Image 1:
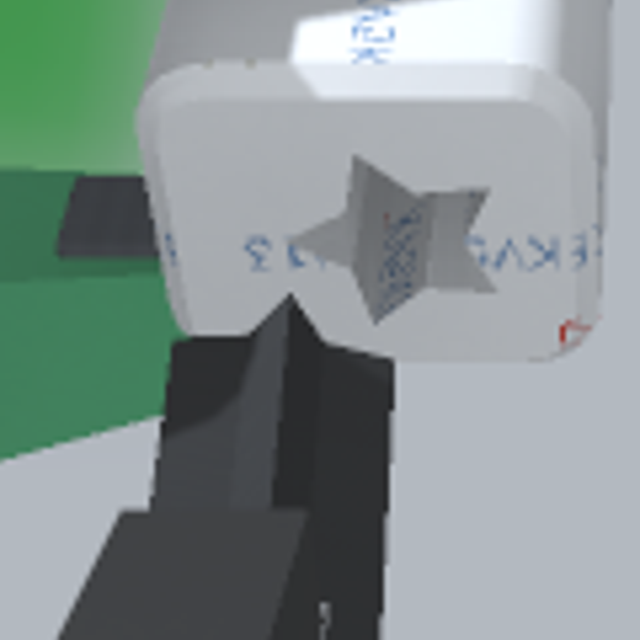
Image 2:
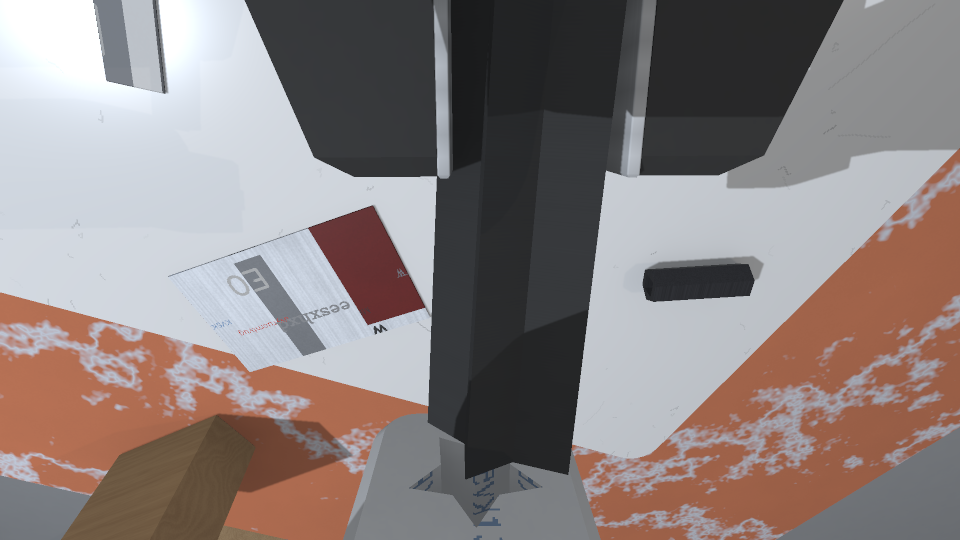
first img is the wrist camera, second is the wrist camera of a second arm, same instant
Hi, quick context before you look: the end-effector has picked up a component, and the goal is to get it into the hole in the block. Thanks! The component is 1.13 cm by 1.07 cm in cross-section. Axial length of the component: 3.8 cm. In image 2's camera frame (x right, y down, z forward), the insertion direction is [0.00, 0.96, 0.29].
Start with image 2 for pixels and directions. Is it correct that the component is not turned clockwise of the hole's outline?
No

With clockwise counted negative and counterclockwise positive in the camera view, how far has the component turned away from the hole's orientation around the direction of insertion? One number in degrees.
-29°

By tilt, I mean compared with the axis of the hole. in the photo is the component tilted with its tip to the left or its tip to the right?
left

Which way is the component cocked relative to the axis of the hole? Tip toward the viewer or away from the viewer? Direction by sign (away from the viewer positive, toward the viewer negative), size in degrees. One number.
-3

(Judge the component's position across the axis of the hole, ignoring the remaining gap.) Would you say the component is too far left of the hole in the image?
No

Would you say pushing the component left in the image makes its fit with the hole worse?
No

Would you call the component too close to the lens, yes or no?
Yes

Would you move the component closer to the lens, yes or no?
No
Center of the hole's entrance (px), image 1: x=400, y=241
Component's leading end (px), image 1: x=282, y=373
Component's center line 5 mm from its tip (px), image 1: x=275, y=445
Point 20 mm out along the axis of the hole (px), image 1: x=363, y=510
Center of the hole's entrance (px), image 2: x=475, y=472
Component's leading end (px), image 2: x=503, y=434
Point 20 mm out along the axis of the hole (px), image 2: x=474, y=264
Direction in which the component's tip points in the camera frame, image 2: [-0.06, 0.97, 0.24]
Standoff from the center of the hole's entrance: 8.2 mm
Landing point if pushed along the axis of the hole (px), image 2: x=501, y=520
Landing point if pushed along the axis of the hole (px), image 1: x=301, y=271

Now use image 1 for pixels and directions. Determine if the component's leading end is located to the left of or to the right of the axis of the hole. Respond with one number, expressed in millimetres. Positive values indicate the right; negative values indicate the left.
-5.0

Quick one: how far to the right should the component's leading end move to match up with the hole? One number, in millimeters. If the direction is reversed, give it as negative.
5.0
